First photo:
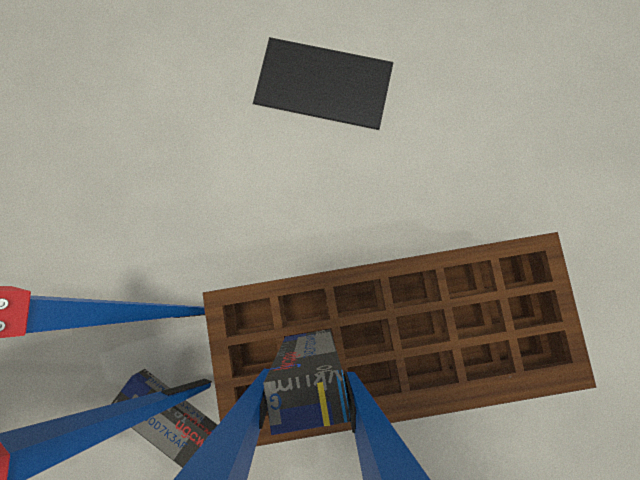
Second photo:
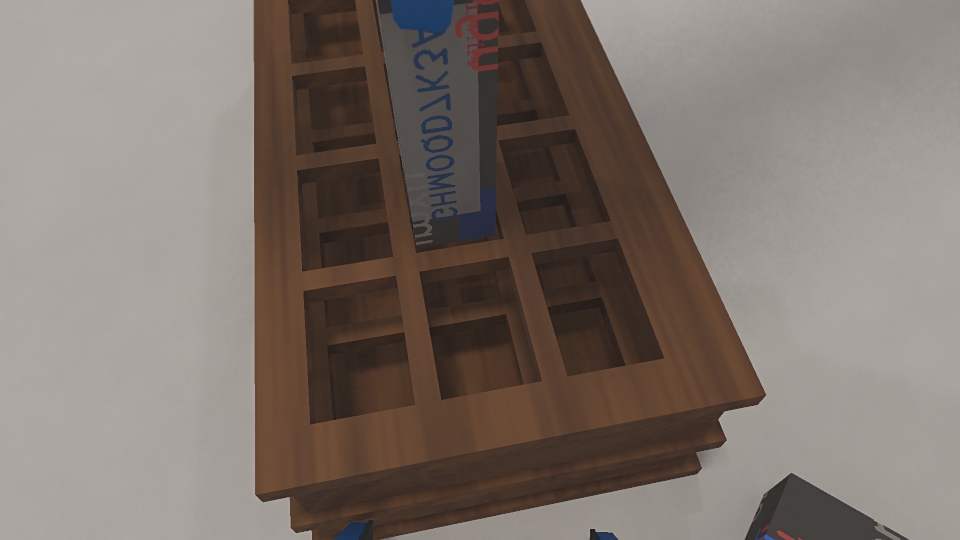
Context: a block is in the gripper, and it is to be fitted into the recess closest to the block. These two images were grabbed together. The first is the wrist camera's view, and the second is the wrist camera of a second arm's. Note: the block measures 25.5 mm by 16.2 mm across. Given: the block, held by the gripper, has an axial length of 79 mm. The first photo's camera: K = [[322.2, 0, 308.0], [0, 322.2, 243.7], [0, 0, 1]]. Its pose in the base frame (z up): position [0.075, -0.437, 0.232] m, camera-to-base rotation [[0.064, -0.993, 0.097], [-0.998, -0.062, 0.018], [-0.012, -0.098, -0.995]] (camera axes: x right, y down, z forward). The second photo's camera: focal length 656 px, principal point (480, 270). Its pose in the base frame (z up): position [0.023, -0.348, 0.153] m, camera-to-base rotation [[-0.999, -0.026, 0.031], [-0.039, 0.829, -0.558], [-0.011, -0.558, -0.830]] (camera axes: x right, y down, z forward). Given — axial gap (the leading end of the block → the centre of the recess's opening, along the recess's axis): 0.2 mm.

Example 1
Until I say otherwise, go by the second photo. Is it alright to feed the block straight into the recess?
Yes. It's lined up and straight, so guide it straight in.

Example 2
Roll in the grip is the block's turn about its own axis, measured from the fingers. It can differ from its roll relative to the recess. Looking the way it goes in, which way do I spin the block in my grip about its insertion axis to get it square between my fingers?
Clockwise

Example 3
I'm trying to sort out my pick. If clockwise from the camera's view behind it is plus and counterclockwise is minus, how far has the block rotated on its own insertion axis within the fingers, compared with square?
-12°

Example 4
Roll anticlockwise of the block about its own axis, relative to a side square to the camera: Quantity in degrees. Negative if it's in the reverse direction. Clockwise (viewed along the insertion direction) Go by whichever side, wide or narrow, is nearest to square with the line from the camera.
+6
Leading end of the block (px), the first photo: (310, 347)
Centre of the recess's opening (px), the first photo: (310, 348)
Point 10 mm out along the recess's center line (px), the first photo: (310, 352)
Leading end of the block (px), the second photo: (446, 195)
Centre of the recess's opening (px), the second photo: (449, 194)
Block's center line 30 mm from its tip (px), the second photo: (436, 84)
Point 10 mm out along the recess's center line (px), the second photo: (446, 162)
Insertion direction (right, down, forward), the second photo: [0.01, 0.56, 0.83]
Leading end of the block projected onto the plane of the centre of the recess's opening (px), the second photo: (446, 195)
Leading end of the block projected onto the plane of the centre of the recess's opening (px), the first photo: (310, 347)
